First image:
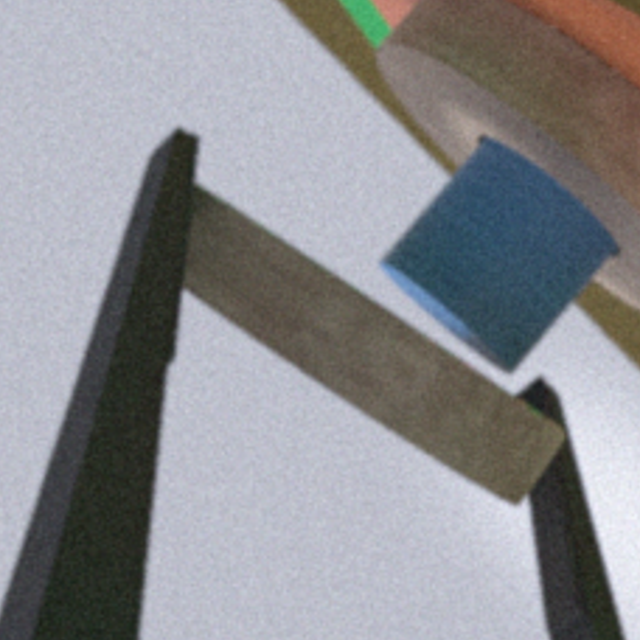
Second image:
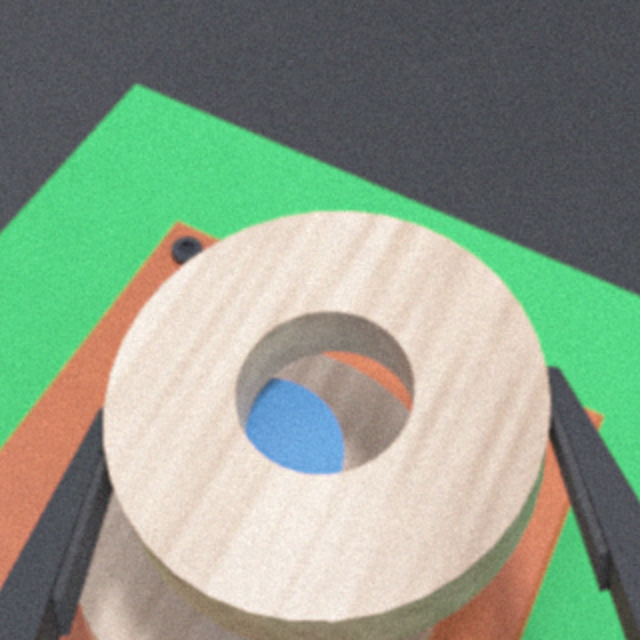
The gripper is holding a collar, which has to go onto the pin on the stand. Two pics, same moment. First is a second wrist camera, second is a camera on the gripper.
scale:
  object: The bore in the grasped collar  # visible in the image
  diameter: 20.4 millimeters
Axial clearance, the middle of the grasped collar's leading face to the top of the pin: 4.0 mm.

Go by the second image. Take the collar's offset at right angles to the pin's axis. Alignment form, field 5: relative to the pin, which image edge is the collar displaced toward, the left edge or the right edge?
Right edge
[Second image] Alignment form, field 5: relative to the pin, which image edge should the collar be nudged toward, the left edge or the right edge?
Left edge
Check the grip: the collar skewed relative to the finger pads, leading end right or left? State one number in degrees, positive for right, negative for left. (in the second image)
0.0
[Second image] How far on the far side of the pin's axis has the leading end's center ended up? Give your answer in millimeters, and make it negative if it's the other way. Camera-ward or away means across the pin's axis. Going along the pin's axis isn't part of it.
0.9
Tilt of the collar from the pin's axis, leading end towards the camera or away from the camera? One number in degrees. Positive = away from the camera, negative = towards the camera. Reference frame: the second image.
0.4
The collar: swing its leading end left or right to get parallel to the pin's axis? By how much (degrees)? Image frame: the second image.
Left, 7.3°
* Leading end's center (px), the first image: (372, 302)
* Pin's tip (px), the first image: (444, 318)
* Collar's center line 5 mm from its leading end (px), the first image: (345, 341)
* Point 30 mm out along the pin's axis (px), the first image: (264, 532)
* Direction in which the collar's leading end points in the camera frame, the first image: [0.56, -0.83, 0.07]
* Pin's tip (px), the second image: (264, 448)
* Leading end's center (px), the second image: (331, 428)
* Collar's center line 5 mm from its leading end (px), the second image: (327, 407)
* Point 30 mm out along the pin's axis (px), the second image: (266, 307)
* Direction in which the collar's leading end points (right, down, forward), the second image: [0.08, 0.71, 0.70]
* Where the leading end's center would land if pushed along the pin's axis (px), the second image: (329, 444)
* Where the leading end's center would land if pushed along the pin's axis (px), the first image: (396, 273)
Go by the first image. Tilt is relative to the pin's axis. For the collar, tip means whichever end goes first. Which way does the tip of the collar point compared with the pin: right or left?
Left
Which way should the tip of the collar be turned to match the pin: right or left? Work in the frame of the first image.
Right
